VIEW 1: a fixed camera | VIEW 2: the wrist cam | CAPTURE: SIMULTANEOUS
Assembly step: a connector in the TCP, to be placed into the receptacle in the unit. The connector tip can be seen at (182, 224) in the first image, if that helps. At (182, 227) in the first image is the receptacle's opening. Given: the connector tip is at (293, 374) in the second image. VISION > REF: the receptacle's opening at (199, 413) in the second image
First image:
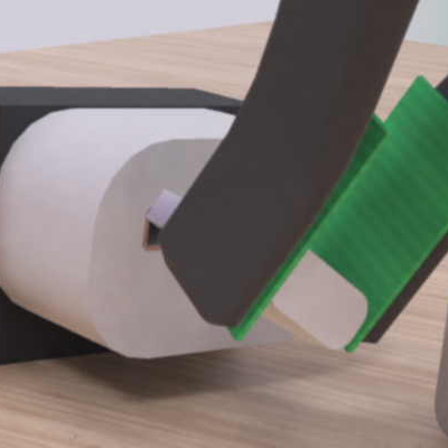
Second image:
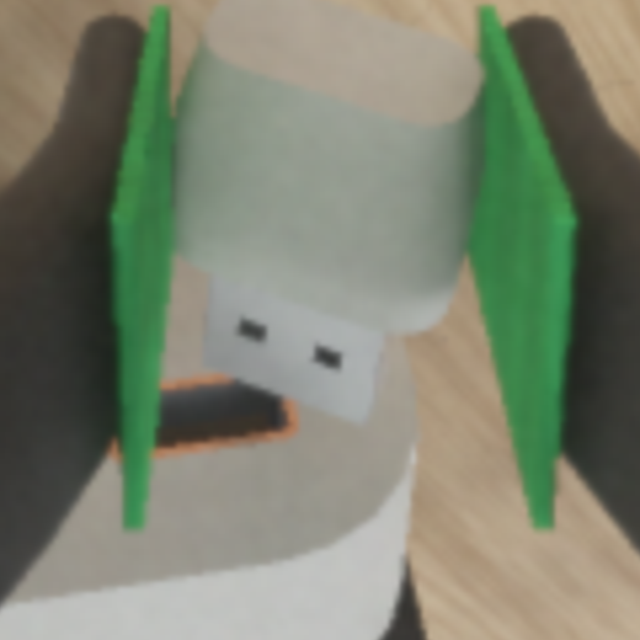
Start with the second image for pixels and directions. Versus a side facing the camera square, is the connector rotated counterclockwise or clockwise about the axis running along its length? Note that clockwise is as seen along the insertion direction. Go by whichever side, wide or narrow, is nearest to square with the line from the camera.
clockwise
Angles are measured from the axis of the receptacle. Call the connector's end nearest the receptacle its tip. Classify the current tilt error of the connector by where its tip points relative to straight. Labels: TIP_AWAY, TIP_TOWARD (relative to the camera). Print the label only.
TIP_TOWARD
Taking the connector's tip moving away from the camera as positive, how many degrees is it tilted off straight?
-5°
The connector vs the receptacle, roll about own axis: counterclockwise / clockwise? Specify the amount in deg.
clockwise, 31°
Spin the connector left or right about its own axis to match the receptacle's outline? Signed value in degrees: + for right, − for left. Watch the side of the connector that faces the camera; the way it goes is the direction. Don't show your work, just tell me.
31
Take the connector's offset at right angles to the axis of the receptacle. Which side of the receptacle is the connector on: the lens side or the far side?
the lens side
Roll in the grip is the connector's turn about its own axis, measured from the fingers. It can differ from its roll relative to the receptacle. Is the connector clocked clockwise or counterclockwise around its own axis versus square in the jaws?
clockwise
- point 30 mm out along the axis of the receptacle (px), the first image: (338, 283)
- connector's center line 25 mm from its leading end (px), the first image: (298, 288)
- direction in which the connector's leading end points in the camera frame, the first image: [-0.52, -0.26, 0.81]
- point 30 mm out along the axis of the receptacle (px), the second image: (185, 140)
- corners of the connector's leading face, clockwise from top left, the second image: (224, 322), (387, 380), (365, 428), (199, 368)
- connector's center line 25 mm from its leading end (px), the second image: (334, 106)
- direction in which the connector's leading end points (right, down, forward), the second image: [-0.09, 0.71, 0.70]
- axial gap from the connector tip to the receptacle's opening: 7.0 mm
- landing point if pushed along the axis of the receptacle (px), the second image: (292, 428)
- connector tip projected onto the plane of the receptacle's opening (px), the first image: (149, 212)
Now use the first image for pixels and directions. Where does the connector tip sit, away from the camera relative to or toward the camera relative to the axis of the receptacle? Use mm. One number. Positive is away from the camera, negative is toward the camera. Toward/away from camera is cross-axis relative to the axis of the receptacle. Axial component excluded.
-6.7
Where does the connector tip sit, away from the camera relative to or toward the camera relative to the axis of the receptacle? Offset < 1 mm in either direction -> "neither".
toward
